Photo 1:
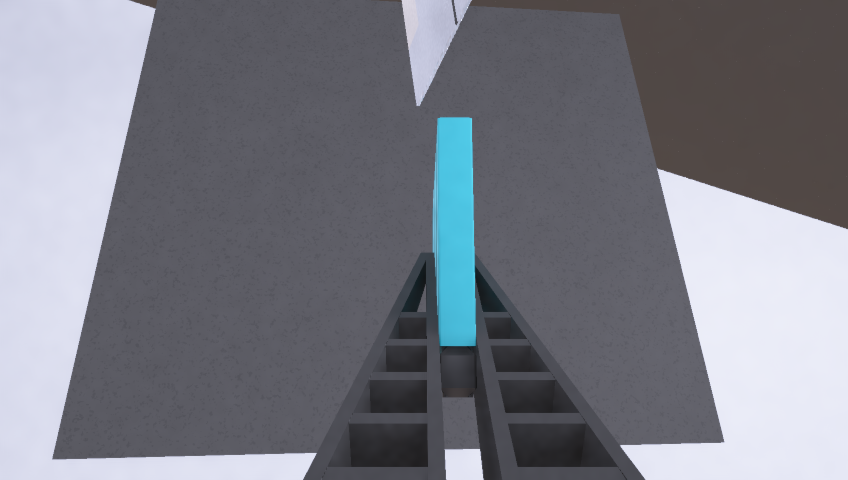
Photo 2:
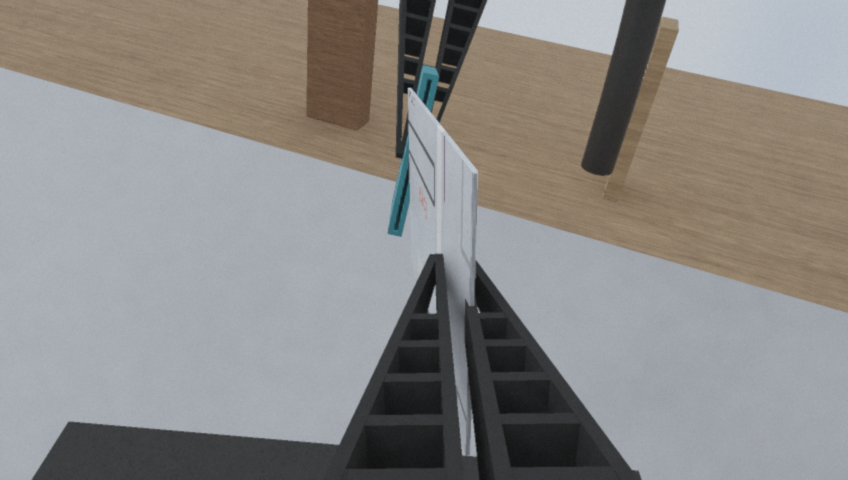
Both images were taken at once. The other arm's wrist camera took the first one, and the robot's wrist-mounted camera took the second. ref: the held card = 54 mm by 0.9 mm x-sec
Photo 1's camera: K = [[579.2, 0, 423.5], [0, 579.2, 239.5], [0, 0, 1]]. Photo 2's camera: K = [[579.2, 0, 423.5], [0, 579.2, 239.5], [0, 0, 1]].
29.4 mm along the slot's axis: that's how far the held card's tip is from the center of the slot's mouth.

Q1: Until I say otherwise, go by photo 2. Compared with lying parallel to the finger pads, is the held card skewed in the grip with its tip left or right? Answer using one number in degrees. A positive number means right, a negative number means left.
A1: -8
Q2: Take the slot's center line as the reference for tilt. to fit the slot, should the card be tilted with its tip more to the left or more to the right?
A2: right
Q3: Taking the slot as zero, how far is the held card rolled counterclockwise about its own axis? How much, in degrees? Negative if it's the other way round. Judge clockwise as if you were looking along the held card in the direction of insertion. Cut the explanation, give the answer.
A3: +14
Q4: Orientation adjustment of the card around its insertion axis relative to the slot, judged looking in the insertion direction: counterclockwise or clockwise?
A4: clockwise
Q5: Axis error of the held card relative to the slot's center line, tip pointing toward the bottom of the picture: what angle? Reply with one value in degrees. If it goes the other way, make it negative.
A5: -2
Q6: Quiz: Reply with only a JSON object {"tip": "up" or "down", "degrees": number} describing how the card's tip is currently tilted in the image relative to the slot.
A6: {"tip": "up", "degrees": 2}
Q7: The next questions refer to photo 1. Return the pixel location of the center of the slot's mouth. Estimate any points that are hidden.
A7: [447, 177]
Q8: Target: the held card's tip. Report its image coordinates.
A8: [446, 48]
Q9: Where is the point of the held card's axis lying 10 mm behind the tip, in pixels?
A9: [440, 8]
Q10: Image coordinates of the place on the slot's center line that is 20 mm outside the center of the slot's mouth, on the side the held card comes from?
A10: [446, 88]
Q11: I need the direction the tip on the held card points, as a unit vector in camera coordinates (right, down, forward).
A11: [0.13, 0.97, -0.22]
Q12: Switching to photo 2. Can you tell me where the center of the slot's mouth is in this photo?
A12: [412, 158]
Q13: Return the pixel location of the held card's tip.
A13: [411, 179]
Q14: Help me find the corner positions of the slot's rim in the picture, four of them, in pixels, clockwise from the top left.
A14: [427, 82], [431, 83], [398, 228], [394, 227]
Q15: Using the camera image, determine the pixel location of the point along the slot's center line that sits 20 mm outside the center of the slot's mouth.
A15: [411, 172]
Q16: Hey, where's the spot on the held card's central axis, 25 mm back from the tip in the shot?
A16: [422, 207]
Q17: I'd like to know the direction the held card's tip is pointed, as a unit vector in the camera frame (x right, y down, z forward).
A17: [-0.14, -0.38, 0.91]
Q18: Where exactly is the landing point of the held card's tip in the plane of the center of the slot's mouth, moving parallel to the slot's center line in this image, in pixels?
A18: [412, 158]
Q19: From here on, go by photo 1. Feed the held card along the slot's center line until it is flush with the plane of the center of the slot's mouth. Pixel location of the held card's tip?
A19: [447, 177]
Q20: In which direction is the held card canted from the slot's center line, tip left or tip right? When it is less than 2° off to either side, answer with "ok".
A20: right
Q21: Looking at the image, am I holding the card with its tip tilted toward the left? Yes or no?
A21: No
